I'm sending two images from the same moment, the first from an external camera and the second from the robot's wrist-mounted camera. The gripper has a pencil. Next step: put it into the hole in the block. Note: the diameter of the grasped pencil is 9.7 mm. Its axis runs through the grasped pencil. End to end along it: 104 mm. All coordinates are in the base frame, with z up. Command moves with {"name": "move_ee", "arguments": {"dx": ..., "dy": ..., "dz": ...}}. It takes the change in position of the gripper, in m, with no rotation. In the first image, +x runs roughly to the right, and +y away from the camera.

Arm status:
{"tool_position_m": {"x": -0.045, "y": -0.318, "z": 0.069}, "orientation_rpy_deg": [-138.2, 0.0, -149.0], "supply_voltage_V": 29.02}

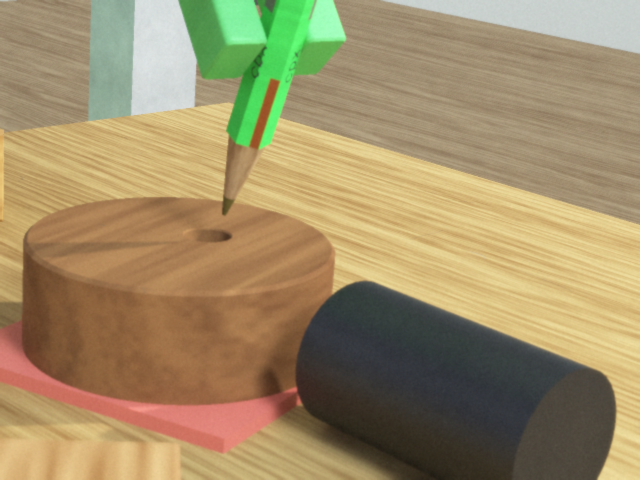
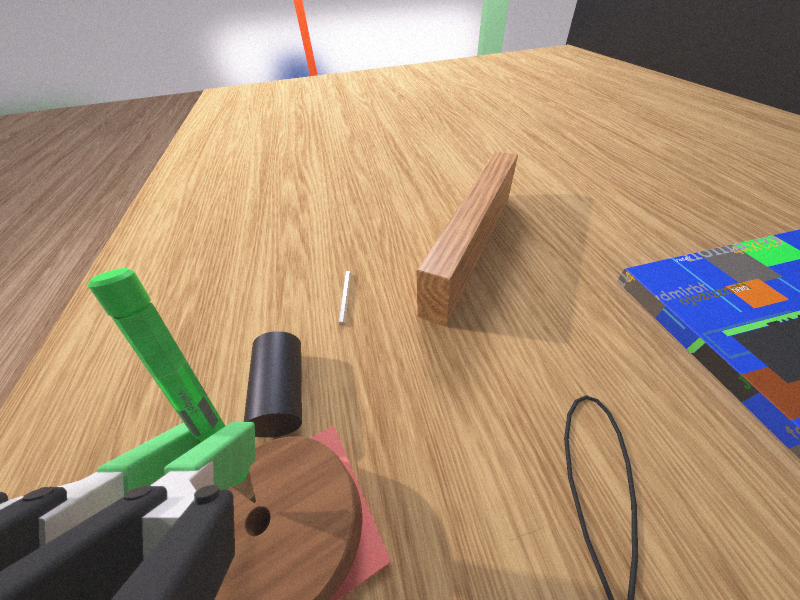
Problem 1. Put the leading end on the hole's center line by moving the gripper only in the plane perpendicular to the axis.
{"name": "move_ee", "arguments": {"dx": -0.003, "dy": 0.005, "dz": 0.000}}
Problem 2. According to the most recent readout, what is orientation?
[-138.2, 0.0, -149.0]
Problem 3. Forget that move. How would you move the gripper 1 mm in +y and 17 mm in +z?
{"name": "move_ee", "arguments": {"dx": 0.000, "dy": 0.001, "dz": 0.017}}
